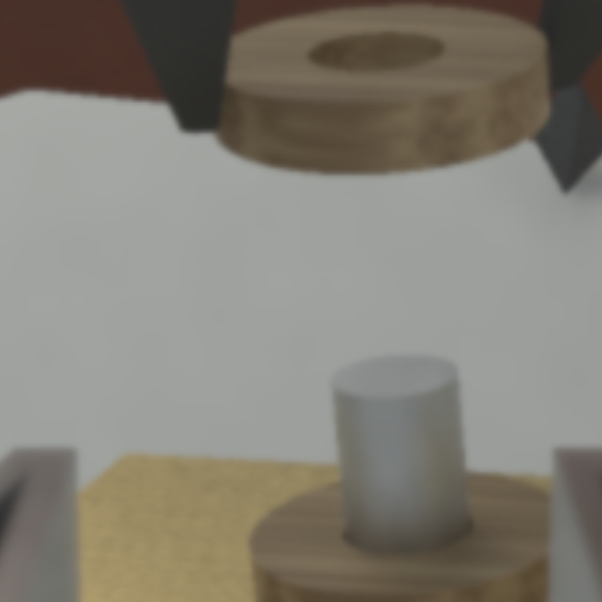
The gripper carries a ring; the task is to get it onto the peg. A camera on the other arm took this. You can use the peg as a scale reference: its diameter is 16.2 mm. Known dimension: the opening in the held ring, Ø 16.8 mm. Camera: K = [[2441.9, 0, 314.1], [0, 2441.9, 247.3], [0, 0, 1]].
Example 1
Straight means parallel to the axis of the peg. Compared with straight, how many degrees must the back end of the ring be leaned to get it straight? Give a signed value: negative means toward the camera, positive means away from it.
+5°
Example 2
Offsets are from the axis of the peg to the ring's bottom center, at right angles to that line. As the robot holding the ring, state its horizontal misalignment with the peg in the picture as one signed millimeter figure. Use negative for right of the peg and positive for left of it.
-1.0 mm
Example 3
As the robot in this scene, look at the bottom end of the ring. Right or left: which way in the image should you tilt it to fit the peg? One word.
right
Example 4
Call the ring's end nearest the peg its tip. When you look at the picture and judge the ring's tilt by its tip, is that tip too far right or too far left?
The tip is too far left.
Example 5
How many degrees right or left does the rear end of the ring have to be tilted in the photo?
2° left.
